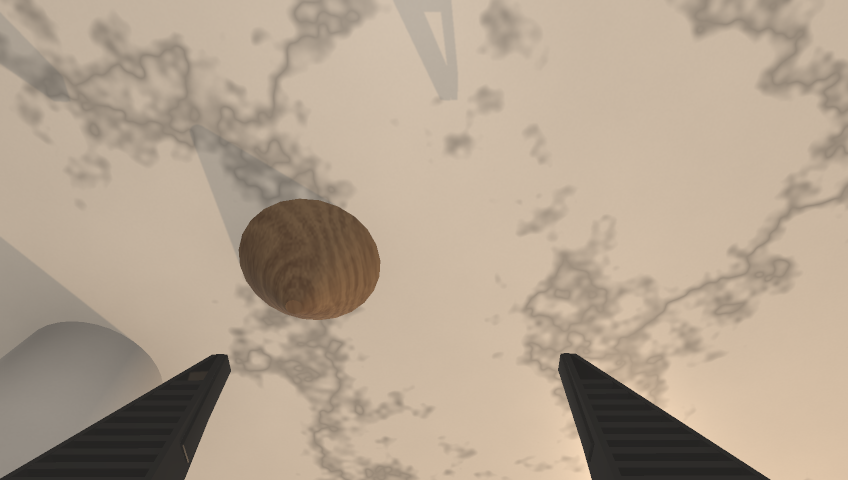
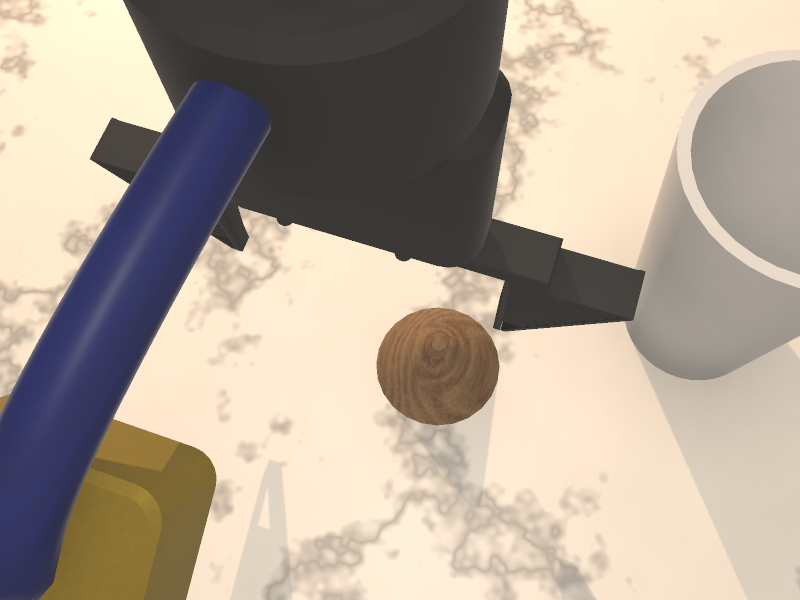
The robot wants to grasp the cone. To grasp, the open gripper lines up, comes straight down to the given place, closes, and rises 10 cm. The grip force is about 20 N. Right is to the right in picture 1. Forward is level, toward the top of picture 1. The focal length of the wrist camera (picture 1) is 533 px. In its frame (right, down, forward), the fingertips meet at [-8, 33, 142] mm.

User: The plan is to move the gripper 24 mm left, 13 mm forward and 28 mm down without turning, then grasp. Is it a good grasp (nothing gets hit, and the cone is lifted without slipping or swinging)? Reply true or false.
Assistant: false

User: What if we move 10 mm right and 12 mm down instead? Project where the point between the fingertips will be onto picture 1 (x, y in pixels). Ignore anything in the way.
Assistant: [431, 332]

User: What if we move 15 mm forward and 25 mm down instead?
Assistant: [398, 264]
